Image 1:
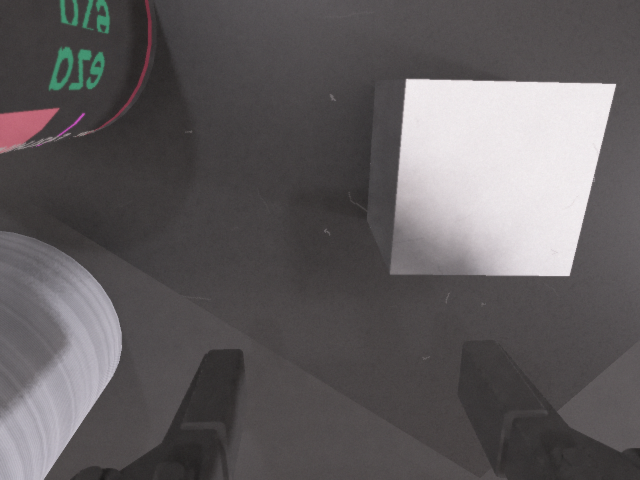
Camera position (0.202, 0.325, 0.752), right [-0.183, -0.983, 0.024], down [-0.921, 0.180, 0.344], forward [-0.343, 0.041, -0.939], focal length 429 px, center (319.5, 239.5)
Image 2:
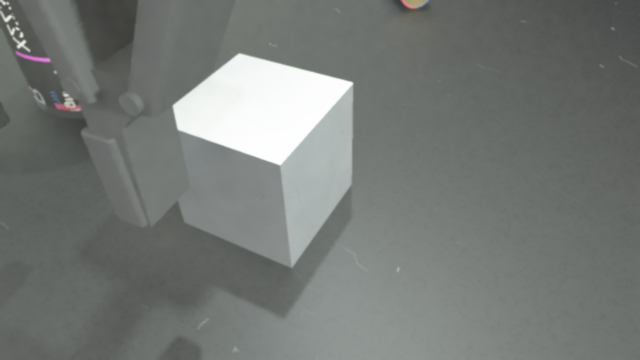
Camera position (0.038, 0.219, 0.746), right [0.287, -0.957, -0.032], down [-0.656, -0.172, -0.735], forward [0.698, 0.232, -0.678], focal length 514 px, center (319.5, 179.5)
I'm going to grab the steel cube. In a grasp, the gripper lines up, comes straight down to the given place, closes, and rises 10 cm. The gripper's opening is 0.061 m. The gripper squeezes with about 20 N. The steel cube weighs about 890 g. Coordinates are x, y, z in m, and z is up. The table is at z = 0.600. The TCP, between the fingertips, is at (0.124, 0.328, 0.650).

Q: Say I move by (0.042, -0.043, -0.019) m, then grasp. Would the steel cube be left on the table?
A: No
